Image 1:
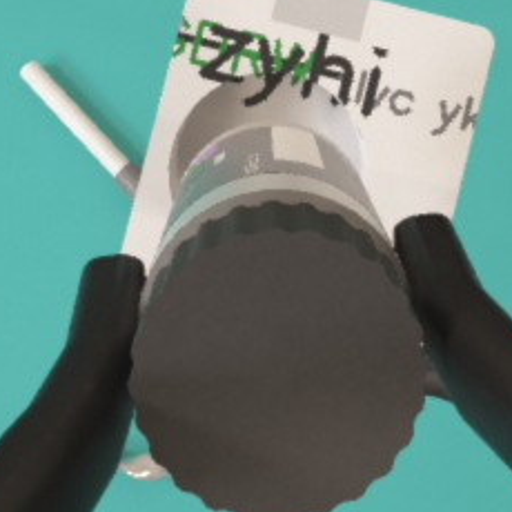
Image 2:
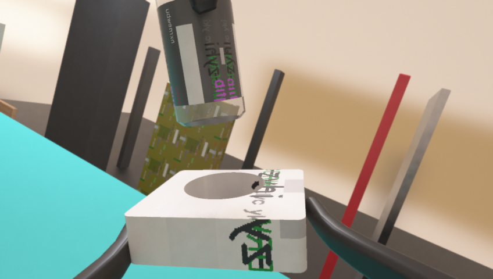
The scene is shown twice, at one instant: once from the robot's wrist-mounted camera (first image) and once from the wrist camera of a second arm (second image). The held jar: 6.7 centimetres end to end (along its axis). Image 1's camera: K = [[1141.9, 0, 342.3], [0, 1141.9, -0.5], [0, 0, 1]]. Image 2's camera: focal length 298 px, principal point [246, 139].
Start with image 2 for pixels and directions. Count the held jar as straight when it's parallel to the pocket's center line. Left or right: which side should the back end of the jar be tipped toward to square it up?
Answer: Right

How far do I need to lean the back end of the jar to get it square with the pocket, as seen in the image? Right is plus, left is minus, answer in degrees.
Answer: 4°

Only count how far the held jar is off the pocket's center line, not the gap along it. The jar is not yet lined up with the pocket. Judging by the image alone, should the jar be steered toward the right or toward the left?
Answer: Toward the right

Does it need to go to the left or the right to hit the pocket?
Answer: right
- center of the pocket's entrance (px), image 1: [269, 172]
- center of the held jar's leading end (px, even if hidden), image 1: [271, 213]
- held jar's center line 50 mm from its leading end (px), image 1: [276, 318]
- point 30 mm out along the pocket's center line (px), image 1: [269, 194]
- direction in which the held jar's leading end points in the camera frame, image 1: [-0.07, -0.03, 1.00]
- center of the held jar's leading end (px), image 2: [212, 120]
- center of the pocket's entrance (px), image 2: [224, 184]
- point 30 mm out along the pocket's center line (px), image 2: [219, 114]
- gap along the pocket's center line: 27.7 mm
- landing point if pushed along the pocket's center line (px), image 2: [217, 184]
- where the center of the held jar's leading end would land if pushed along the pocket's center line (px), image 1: [271, 190]

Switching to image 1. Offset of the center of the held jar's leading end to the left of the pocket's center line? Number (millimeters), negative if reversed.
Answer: -0.3

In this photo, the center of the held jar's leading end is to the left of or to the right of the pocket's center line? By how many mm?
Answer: right, 0.3 mm
